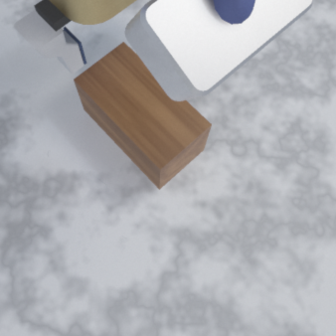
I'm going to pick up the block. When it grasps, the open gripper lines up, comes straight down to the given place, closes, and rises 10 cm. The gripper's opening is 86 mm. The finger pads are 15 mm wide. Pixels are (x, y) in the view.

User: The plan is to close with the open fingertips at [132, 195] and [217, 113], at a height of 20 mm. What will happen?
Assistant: It's held firmly, and lifts cleanly.
